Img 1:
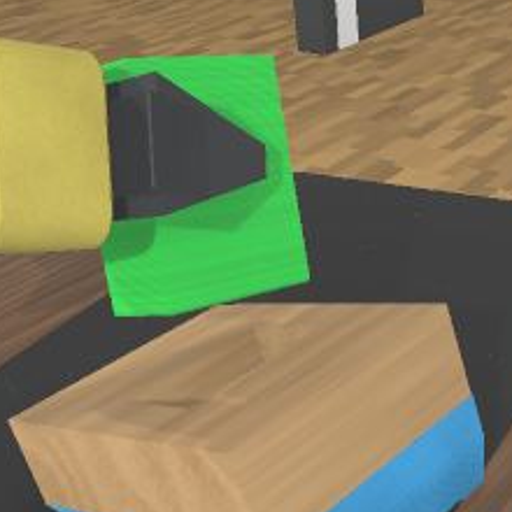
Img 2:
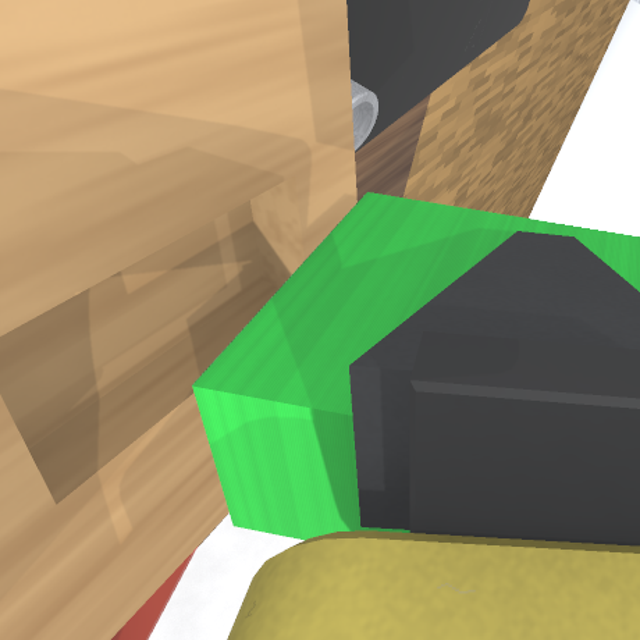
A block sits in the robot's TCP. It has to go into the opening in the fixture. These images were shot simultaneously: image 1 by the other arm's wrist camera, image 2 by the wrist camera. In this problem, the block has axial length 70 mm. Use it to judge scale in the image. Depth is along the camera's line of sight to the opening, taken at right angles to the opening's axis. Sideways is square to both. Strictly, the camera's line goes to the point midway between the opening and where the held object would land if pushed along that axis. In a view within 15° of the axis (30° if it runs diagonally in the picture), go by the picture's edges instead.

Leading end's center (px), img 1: (215, 298)
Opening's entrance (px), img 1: (223, 363)
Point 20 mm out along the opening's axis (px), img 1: (202, 304)
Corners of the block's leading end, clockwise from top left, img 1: (117, 316), (249, 285), (307, 281), (174, 315)
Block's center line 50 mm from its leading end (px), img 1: (184, 134)
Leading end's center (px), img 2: (307, 334)
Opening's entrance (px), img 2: (192, 316)
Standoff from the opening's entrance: 19.7 mm
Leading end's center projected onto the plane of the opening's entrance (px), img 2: (217, 299)
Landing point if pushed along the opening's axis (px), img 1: (236, 356)

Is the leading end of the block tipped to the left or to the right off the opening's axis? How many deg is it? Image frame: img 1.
Left, 9 degrees

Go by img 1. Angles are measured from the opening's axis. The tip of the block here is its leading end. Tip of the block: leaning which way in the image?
Left

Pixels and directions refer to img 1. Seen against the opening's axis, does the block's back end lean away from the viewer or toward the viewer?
Away

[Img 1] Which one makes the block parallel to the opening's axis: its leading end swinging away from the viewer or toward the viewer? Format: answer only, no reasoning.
Away

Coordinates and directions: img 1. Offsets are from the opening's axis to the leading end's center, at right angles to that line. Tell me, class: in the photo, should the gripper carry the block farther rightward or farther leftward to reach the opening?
It should carry it farther leftward.

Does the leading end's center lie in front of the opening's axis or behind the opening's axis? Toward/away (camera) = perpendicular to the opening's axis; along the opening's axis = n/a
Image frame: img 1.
Behind

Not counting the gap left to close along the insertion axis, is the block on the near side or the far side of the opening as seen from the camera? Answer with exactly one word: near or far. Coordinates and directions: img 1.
far
